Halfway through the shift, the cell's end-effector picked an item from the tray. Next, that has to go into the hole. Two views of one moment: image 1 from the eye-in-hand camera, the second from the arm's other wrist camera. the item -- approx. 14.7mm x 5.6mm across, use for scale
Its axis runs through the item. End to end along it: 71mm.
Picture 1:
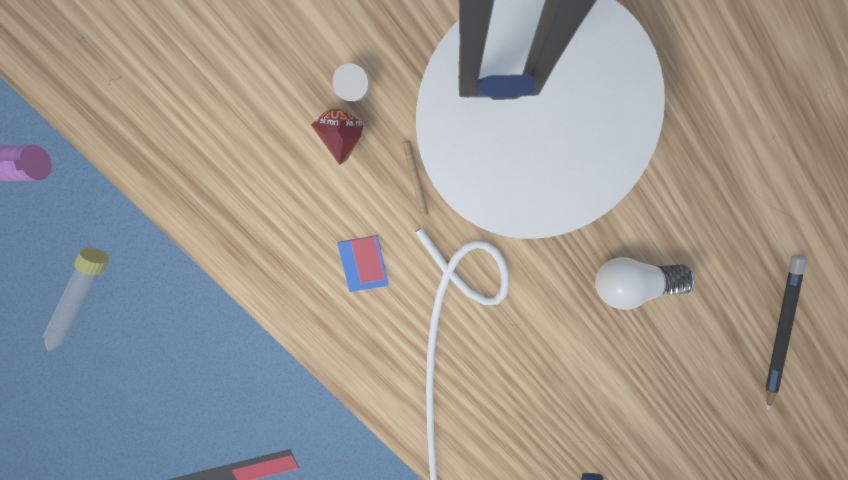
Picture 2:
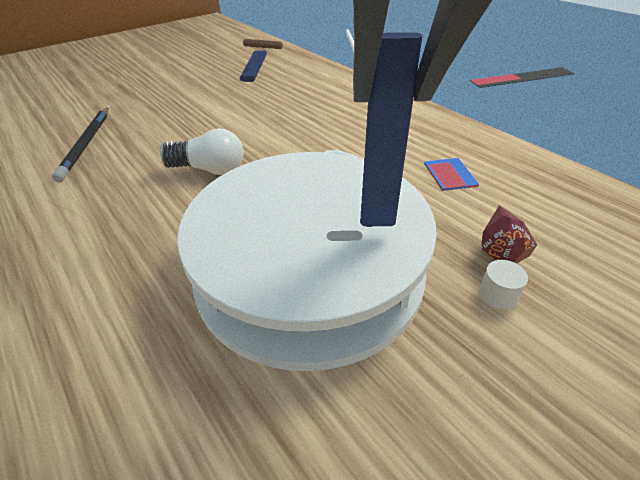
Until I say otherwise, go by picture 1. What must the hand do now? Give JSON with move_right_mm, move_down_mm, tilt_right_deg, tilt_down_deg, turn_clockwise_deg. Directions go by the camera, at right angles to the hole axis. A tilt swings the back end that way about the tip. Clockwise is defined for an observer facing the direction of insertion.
{"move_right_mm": 13.6, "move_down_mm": 0.4, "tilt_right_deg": 0, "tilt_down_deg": 0, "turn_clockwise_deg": -1}
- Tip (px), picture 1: (477, 90)
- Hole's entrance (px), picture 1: (505, 92)
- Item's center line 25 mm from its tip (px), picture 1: (485, 89)
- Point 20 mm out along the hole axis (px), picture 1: (514, 90)
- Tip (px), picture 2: (377, 222)
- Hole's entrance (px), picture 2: (344, 235)
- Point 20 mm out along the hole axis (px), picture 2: (345, 197)
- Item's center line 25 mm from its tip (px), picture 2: (383, 170)
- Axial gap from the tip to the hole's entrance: 7.7 mm
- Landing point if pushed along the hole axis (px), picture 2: (376, 236)
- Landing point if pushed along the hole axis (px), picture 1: (475, 91)
